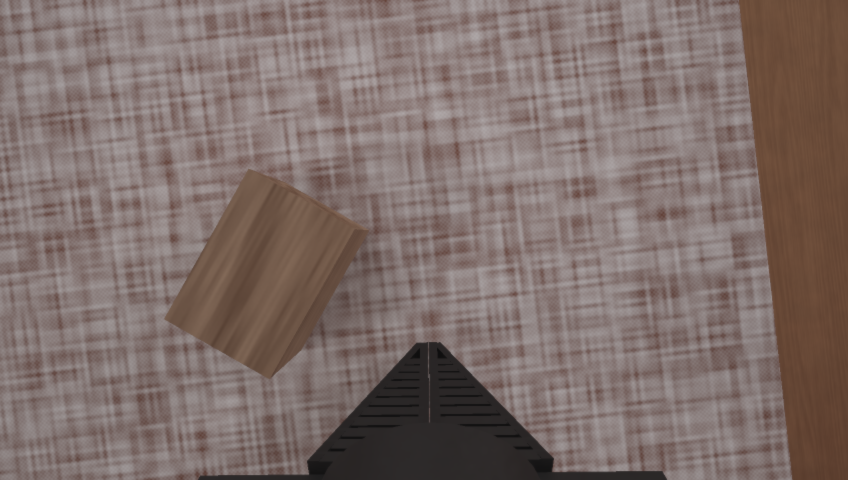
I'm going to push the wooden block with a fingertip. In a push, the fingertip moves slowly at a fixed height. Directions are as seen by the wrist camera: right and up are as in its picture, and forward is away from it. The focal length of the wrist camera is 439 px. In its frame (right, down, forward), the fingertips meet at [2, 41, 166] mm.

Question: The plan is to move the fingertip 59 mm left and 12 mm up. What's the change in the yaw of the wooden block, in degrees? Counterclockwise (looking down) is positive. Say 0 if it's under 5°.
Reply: -35

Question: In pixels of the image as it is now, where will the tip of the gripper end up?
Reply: [273, 316]

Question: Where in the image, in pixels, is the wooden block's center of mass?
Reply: [278, 269]

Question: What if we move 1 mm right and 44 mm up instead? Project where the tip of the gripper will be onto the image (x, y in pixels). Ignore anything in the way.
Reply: [430, 232]

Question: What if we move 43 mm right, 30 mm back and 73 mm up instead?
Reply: [569, 134]
